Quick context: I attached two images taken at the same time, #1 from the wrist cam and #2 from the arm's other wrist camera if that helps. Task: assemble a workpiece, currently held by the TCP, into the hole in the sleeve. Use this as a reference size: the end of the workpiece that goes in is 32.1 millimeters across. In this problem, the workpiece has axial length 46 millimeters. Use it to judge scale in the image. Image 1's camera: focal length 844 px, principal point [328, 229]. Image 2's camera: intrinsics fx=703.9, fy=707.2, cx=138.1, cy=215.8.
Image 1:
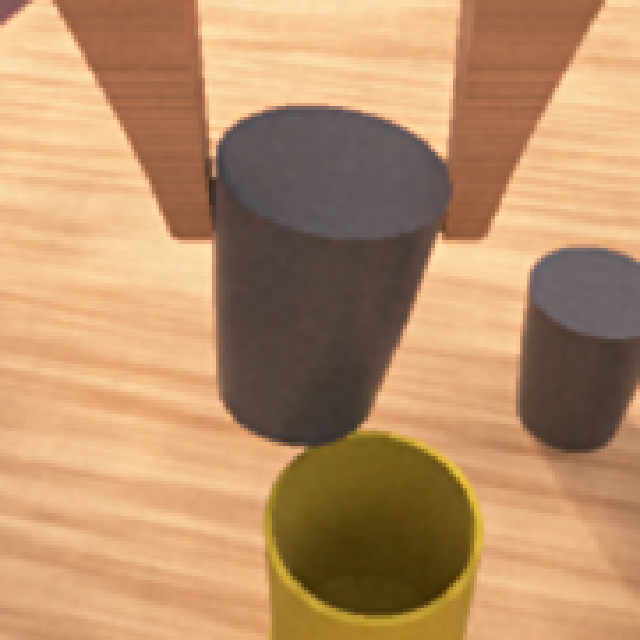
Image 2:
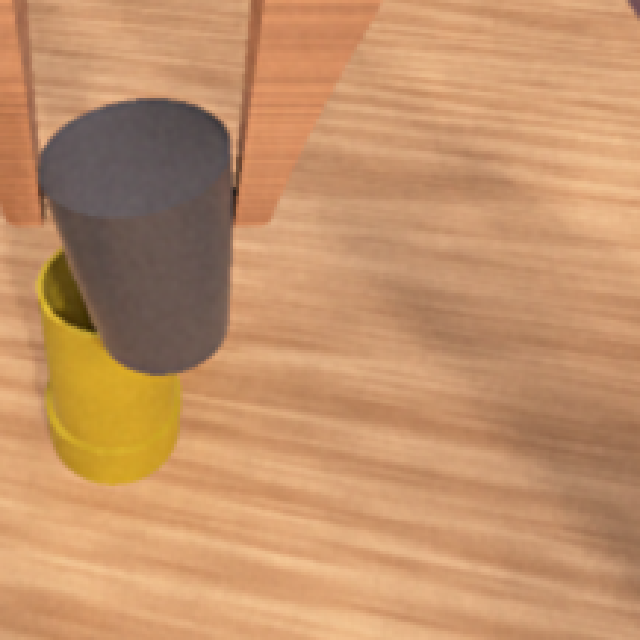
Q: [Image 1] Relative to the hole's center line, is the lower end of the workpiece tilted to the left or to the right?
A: left
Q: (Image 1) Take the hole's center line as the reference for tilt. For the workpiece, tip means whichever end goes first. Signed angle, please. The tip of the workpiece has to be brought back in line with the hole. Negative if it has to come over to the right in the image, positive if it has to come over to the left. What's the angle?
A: -8°
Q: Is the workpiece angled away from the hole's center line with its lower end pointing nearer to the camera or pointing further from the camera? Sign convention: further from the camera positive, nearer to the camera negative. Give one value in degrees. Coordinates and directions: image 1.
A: -1
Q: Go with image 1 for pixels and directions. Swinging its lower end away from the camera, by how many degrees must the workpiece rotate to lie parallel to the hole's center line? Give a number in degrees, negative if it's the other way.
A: 1
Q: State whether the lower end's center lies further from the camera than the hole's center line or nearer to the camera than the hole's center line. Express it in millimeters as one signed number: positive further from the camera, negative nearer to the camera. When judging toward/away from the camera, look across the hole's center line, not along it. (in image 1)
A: 20.6
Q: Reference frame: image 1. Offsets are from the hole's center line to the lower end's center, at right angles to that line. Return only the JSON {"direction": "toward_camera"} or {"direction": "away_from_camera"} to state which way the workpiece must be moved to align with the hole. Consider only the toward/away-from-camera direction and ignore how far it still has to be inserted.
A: {"direction": "toward_camera"}
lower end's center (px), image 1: [297, 381]
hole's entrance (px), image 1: [373, 518]
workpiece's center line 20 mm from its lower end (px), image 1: [312, 296]
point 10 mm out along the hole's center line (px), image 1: [375, 480]
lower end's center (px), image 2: [164, 321]
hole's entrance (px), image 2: [109, 281]
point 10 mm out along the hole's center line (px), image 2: [108, 252]
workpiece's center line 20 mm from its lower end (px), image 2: [152, 255]
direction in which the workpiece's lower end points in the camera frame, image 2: [0.14, 0.74, 0.66]
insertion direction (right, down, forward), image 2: [0.00, 0.75, 0.66]
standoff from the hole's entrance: 9.5 mm
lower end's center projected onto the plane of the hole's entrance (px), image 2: [163, 348]
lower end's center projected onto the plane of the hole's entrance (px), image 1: [298, 416]
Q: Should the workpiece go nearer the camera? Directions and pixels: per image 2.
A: No
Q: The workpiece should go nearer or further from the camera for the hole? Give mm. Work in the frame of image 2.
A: Further, 20.8 mm.
